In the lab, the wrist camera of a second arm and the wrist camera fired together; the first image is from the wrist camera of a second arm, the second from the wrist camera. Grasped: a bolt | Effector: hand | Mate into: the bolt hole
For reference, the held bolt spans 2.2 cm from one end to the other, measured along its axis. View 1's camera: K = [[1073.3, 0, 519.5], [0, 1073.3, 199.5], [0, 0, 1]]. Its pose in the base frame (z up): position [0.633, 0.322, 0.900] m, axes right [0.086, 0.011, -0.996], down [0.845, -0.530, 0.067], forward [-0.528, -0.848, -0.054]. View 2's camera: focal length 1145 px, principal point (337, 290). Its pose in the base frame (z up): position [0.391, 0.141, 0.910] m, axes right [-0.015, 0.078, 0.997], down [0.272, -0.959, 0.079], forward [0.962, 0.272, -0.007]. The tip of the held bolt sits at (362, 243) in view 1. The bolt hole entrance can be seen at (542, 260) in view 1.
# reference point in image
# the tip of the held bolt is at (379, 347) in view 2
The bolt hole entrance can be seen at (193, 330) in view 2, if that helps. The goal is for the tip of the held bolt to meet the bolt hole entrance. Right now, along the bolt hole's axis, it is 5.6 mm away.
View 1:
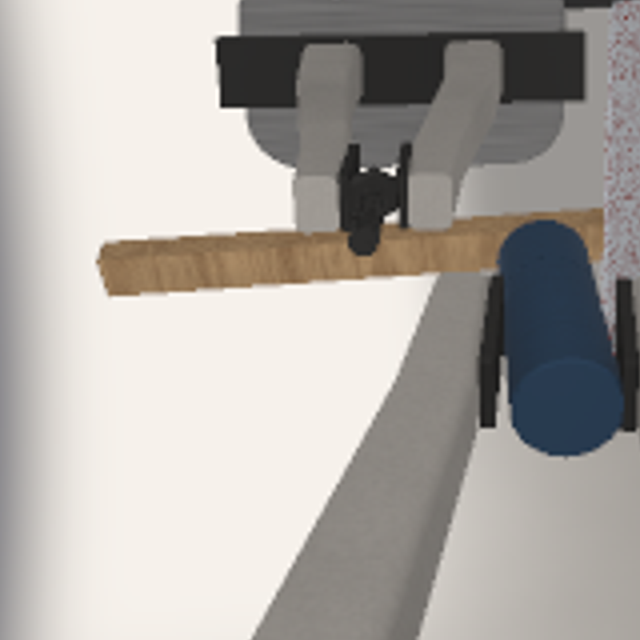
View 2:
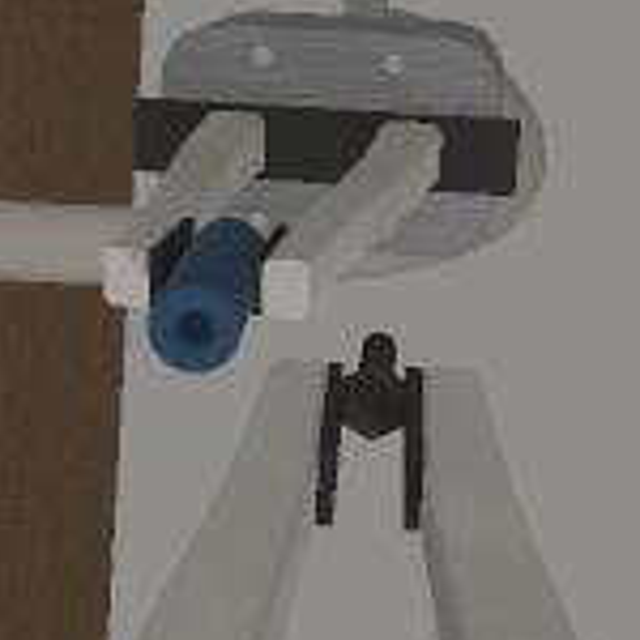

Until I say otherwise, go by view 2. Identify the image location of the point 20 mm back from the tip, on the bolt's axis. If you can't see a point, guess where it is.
(373, 405)

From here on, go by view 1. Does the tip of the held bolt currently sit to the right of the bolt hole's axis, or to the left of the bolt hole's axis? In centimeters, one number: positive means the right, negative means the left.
-2.75

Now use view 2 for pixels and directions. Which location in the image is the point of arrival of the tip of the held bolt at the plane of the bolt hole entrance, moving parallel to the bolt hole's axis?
(379, 333)

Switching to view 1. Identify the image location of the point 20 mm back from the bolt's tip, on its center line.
(374, 192)

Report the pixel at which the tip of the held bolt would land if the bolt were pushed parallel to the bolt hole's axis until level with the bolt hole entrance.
(360, 259)

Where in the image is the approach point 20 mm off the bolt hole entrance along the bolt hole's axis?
(533, 206)

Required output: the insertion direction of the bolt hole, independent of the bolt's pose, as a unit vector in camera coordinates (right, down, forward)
[0.06, 0.40, -0.91]

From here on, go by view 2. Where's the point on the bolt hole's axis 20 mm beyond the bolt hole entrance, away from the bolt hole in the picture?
(167, 383)

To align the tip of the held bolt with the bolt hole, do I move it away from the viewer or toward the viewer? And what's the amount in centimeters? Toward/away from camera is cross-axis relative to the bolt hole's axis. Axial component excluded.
away, 0.69 cm

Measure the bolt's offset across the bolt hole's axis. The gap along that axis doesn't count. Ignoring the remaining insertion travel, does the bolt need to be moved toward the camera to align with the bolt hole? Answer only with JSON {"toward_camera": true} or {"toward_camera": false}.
{"toward_camera": false}
